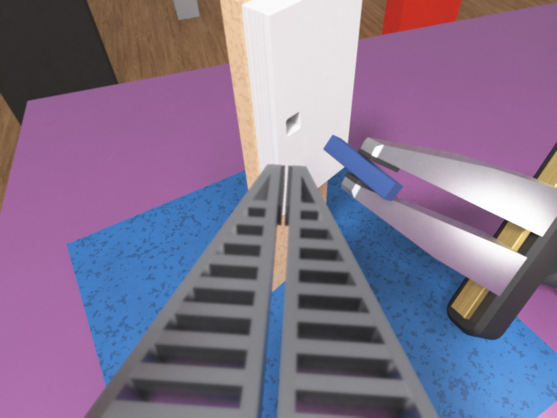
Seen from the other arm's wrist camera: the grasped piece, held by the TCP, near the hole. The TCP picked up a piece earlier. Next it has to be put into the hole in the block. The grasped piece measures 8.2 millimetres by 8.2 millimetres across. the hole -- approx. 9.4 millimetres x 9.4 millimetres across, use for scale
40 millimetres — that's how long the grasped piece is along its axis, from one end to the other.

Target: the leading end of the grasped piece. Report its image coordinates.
[332, 143]
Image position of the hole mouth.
[293, 124]
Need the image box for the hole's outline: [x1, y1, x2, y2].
[286, 111, 299, 136]
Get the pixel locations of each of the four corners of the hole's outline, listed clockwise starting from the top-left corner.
[286, 120], [299, 111], [299, 127], [287, 136]
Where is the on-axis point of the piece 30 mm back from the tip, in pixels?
[377, 179]
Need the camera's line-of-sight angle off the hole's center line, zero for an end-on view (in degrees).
55°
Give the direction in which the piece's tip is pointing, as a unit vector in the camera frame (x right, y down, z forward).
[-0.57, -0.61, 0.55]
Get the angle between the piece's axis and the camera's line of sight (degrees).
55°
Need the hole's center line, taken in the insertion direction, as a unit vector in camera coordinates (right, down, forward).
[-0.71, -0.50, 0.49]
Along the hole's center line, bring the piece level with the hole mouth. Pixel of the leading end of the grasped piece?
[297, 124]
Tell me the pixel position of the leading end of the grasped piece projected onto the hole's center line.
[328, 143]
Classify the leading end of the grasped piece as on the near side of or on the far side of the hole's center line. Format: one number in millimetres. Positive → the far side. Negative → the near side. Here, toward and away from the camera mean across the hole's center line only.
3
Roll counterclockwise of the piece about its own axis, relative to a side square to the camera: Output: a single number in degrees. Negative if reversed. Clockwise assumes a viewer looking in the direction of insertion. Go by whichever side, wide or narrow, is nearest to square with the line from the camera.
9
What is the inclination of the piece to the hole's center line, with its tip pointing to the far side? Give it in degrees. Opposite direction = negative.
7
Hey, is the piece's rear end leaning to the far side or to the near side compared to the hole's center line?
Near side
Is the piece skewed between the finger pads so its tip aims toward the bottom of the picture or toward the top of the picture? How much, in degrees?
Up, 7°
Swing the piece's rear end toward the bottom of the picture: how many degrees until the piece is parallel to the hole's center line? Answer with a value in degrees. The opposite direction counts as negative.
-8
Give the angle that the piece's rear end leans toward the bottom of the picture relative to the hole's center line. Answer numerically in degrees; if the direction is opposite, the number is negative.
8
